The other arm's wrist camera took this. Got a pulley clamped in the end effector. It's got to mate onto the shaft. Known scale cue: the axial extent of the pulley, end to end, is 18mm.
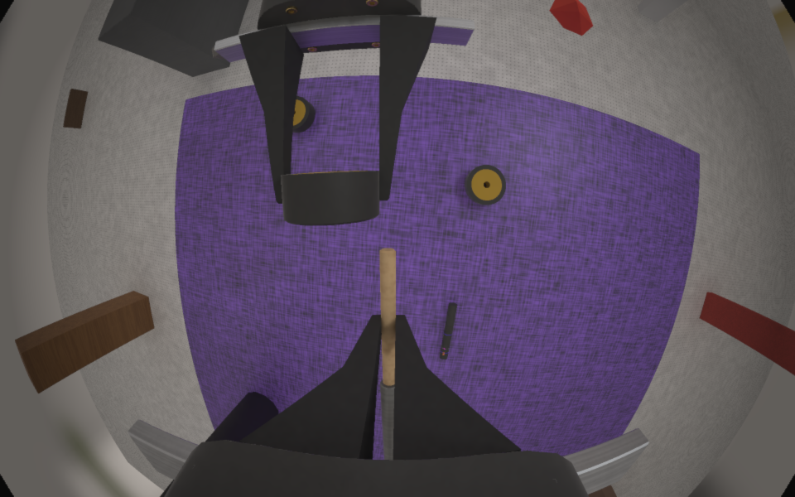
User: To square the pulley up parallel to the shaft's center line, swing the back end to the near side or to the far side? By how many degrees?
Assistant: Far side, 2.5 degrees
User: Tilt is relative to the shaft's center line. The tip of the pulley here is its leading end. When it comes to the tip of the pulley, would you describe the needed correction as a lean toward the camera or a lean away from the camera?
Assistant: Toward
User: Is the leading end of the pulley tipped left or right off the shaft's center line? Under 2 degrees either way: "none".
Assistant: none
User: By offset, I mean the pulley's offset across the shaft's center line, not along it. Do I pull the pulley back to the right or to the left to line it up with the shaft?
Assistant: right
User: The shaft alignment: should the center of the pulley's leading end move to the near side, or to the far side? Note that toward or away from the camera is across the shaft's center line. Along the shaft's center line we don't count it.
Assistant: Near side
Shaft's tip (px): [387, 249]
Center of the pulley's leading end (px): [331, 216]
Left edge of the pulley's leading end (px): [285, 218]
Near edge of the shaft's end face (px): [388, 250]
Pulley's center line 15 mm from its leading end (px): [330, 180]
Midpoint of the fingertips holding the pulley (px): [332, 201]
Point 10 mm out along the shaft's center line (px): [387, 223]
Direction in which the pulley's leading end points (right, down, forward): [0.00, 0.96, 0.28]
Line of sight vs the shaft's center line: 76.0 degrees
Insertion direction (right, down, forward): [0.00, 0.97, 0.24]
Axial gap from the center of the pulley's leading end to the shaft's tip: 12 mm
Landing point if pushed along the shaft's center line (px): [333, 243]
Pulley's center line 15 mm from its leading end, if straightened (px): [330, 180]
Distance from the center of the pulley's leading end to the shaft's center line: 26 mm
